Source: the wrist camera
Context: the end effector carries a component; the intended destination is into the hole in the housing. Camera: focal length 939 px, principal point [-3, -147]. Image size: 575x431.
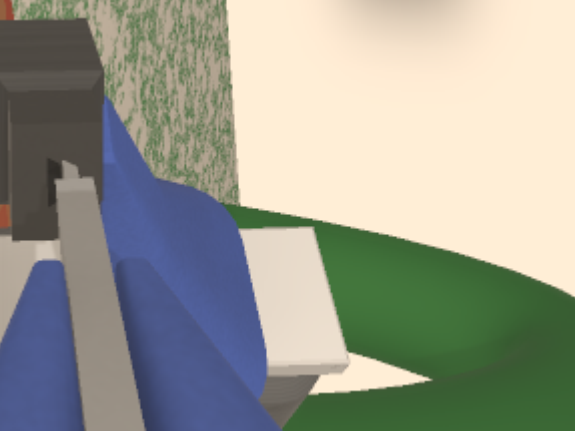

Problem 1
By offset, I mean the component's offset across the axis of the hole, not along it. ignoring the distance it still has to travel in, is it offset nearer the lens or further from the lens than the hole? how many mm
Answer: nearer the lens, 6.7 mm
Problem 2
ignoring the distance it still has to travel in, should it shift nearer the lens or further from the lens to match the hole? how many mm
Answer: further from the lens, 6.7 mm
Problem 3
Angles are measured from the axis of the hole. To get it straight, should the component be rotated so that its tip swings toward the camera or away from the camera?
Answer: Toward the camera
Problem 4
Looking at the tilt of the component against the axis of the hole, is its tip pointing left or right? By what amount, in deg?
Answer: Right, 1.2°
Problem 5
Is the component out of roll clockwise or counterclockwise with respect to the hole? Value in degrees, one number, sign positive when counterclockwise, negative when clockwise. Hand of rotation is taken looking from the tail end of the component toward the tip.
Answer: +3.5
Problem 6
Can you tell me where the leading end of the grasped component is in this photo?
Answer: [70, 183]
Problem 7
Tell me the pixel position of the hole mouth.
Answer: [56, 182]
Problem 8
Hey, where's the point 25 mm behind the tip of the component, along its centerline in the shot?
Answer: [101, 379]
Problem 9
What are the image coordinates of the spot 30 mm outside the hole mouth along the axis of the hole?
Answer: [94, 408]
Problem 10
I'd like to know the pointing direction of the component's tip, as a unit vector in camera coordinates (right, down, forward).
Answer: [0.00, -0.14, 0.99]
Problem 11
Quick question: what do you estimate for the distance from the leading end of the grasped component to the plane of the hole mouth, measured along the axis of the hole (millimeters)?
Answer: 11.8 mm
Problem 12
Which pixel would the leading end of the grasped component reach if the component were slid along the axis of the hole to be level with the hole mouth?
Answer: [58, 120]
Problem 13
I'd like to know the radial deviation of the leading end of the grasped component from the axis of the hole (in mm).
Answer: 6.8 mm
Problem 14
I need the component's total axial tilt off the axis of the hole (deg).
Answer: 3.3°
